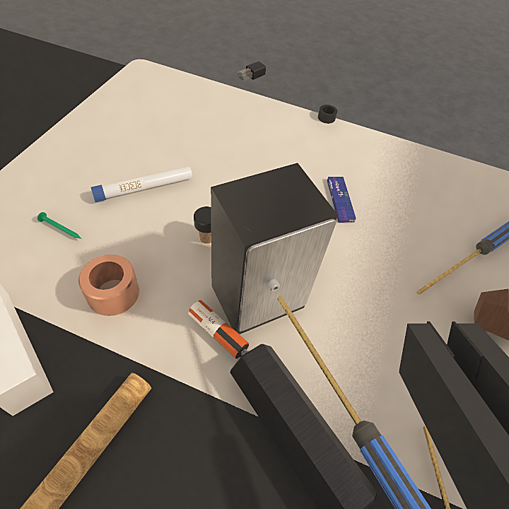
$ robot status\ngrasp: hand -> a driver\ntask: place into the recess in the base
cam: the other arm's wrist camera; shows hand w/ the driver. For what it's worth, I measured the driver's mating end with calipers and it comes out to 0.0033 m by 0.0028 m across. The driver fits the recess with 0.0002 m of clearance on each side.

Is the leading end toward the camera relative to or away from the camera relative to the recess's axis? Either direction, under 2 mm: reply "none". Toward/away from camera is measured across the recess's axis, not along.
none

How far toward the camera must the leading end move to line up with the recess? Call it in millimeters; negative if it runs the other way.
0.3

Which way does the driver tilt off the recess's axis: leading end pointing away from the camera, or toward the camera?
away

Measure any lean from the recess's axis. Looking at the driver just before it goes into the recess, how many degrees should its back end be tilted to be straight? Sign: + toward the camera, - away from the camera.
-5°

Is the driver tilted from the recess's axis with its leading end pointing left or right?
left

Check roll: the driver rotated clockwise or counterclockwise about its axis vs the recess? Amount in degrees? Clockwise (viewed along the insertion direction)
Can't tell exactly from this view: probably between 10° clockwise and 79° counterclockwise. I'd look again from closer, or from another side.

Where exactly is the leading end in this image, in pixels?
[279, 297]

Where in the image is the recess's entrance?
[275, 288]

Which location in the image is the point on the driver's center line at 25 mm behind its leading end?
[299, 329]

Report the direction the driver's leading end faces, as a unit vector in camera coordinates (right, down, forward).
[-0.44, -0.68, 0.59]

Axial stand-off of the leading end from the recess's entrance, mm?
6.3 mm

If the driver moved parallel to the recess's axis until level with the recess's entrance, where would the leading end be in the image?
[274, 289]

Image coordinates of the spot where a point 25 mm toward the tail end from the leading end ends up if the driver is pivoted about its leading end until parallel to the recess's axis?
[299, 331]
